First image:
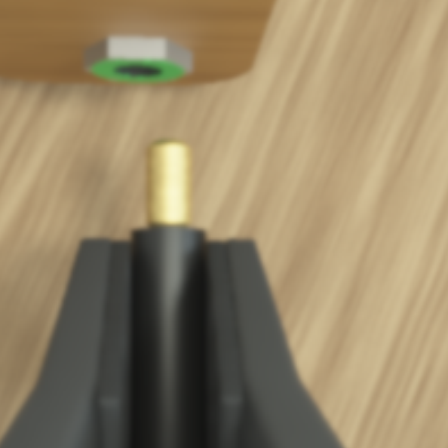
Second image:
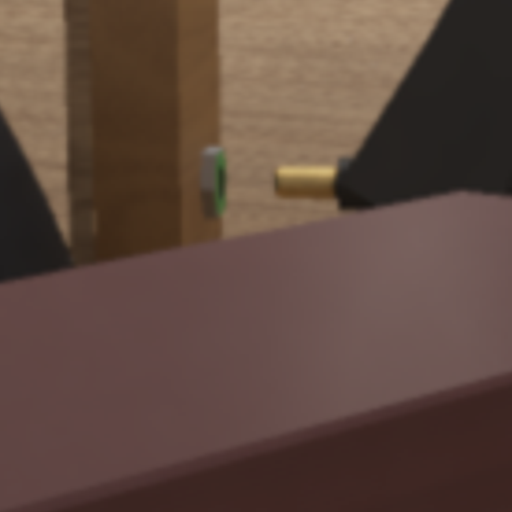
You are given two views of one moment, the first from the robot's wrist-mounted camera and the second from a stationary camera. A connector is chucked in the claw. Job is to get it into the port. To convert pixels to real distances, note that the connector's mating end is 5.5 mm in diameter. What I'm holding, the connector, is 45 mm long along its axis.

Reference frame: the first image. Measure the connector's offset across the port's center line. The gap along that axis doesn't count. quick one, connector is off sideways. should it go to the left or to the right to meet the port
to the left
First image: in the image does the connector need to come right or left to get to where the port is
left
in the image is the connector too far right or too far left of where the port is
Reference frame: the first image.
too far right
